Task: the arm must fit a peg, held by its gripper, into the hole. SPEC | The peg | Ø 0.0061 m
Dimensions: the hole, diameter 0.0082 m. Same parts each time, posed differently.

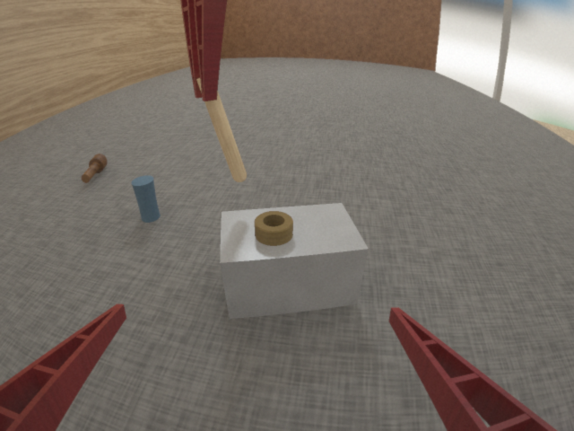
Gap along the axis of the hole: 0.006 m

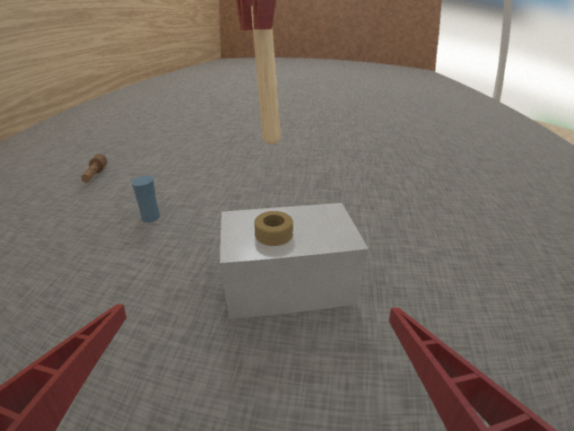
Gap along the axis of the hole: 0.029 m

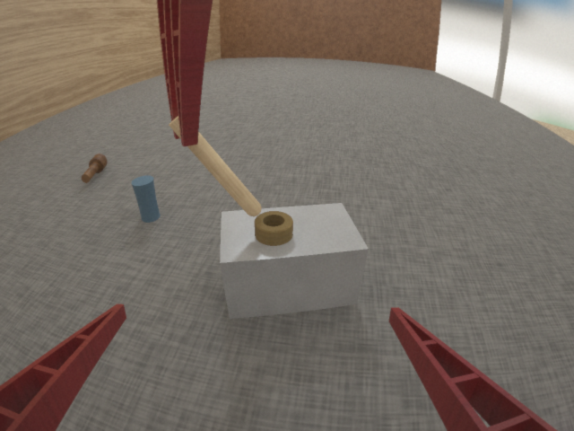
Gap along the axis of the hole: 0.001 m

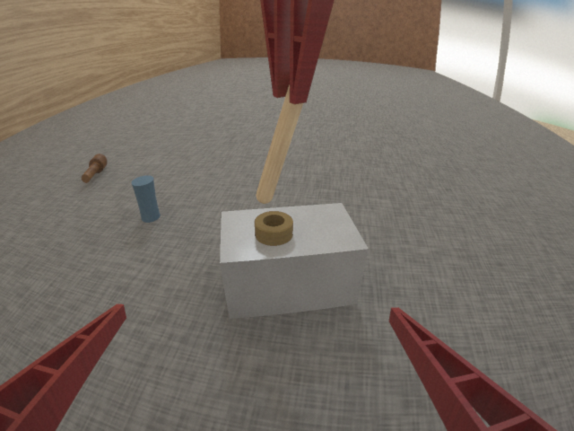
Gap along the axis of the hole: 0.008 m

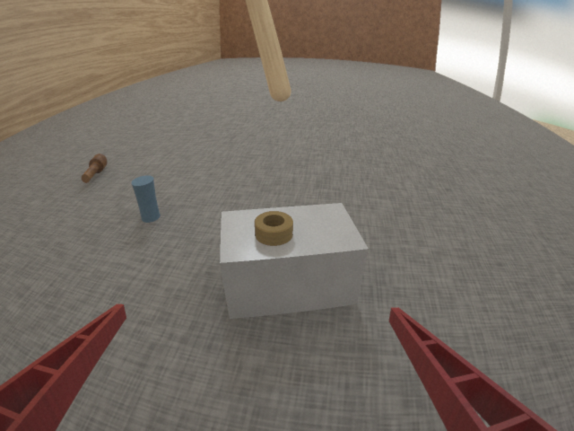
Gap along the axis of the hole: 0.046 m

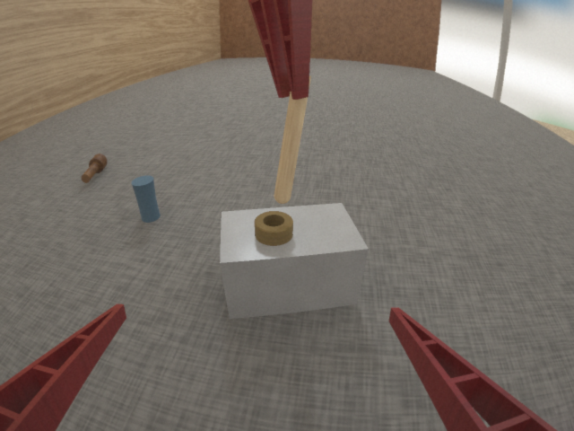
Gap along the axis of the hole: 0.006 m

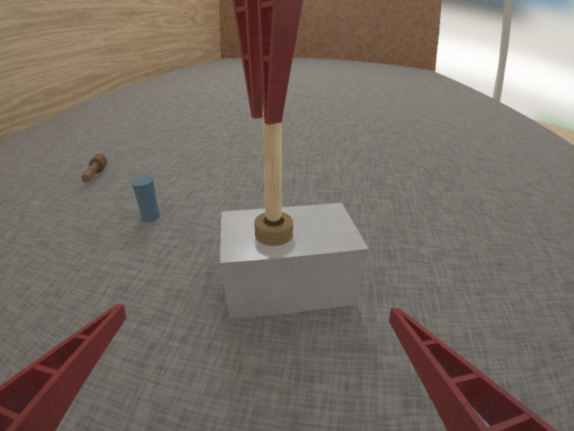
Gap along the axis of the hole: 0.000 m

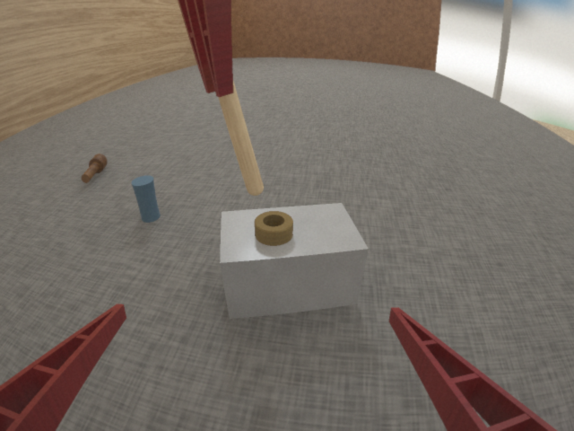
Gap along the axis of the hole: 0.011 m
